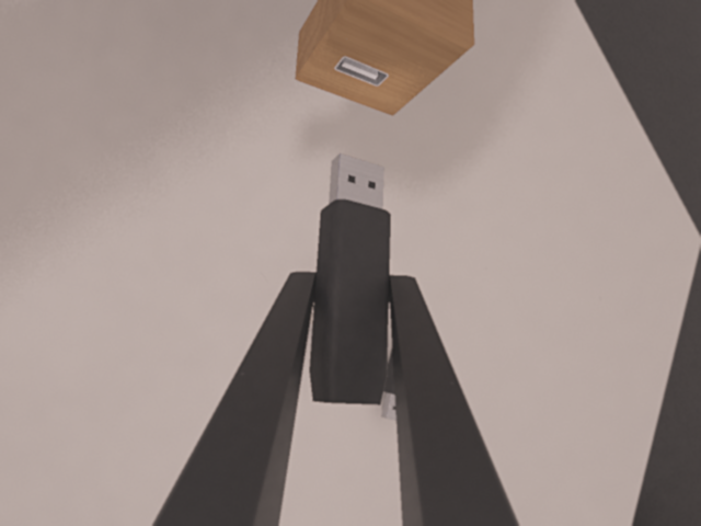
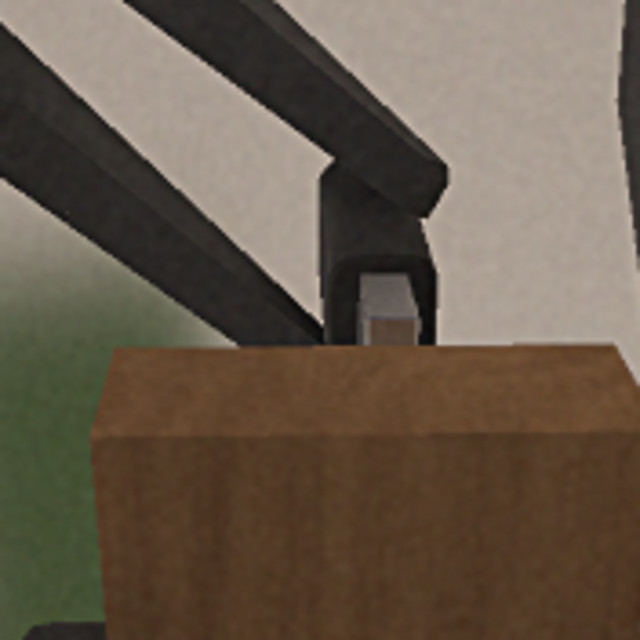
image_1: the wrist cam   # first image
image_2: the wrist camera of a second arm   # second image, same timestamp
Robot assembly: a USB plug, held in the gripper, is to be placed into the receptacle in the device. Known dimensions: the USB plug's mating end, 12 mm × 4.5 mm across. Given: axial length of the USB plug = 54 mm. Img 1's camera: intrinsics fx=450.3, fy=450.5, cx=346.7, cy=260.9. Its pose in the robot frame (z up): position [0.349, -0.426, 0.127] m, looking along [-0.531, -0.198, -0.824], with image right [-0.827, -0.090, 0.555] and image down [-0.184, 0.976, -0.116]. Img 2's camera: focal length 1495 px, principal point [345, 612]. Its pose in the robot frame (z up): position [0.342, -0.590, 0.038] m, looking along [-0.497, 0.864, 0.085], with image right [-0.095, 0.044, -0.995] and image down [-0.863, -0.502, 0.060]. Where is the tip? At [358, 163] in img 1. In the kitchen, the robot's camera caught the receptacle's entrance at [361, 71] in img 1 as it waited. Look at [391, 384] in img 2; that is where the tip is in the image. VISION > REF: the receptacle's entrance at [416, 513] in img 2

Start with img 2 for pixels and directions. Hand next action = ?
It's lined up and straight, so push it straight in.

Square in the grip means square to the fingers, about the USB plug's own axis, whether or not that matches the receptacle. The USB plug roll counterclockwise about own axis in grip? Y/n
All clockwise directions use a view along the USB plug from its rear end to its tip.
no
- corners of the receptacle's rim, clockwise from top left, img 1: [344, 57], [387, 74], [377, 85], [335, 68]
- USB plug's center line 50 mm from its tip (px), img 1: [347, 383]
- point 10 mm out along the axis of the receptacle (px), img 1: [360, 106]
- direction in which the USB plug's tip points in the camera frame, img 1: [0.05, -0.96, 0.27]
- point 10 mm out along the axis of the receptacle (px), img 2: [405, 456]
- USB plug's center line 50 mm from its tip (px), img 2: [361, 222]
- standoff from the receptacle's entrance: 25.3 mm
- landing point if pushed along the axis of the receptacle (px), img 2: [415, 513]
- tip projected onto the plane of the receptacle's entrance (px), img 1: [361, 71]
